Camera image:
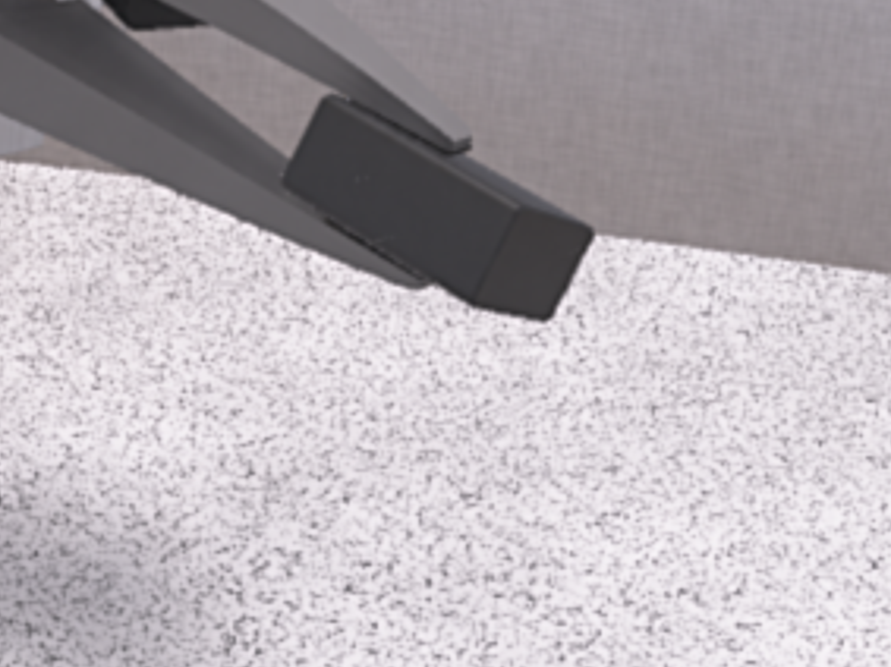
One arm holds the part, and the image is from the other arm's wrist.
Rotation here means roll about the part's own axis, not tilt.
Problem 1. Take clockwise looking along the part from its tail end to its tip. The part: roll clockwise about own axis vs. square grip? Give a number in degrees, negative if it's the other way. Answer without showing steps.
-25
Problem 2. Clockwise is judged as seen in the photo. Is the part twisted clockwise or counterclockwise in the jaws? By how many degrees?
25 deg clockwise
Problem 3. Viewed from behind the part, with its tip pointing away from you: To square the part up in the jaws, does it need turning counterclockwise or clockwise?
clockwise
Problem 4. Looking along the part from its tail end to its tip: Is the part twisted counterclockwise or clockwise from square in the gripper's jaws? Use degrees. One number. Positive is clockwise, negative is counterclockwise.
-25
